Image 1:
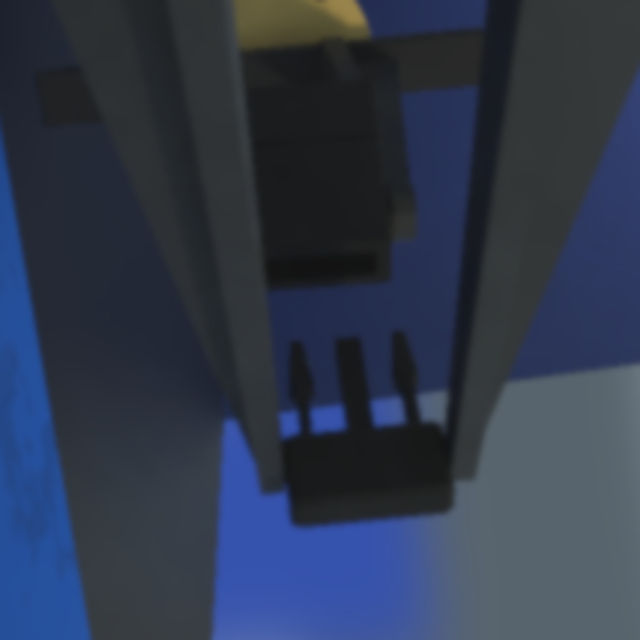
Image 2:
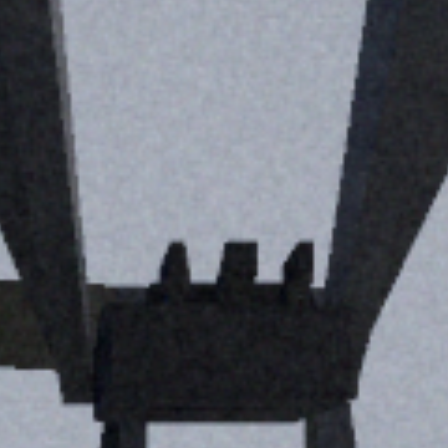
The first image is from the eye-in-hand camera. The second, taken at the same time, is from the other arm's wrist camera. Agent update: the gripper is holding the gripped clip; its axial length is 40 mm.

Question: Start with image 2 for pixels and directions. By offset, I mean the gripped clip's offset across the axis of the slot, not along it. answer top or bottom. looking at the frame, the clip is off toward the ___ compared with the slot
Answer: top

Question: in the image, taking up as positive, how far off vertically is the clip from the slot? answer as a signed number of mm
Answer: +19.9 mm

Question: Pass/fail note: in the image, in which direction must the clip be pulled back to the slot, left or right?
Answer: Left

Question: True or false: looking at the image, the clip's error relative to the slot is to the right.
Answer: True

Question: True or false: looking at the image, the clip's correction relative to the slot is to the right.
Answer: False

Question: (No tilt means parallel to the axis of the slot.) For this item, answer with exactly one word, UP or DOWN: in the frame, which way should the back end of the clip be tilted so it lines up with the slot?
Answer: UP

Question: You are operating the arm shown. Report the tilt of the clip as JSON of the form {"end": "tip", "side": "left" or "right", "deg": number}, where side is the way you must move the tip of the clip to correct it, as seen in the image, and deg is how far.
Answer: {"end": "tip", "side": "right", "deg": 2.2}

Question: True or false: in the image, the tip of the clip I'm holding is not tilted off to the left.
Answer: False
